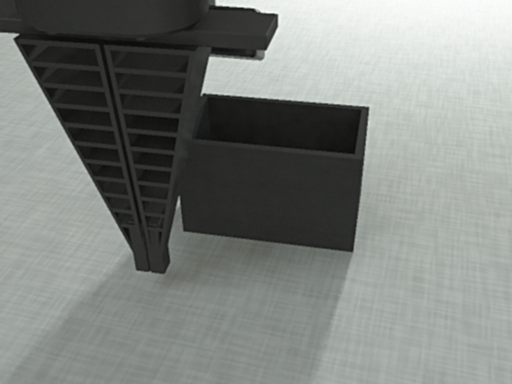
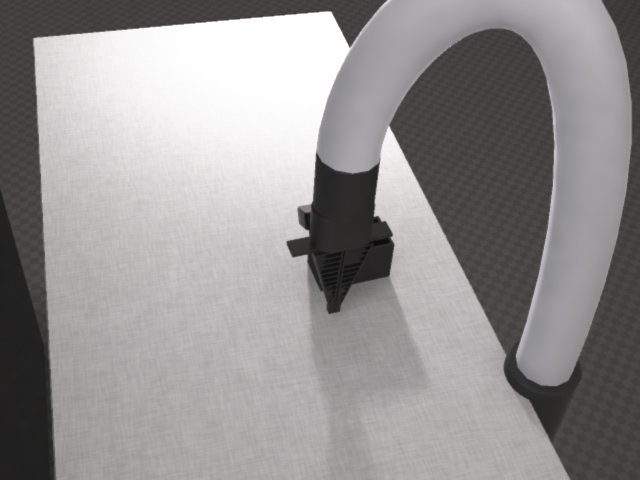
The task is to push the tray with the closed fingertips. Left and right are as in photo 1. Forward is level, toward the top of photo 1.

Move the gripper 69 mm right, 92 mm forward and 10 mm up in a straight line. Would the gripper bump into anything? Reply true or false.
true
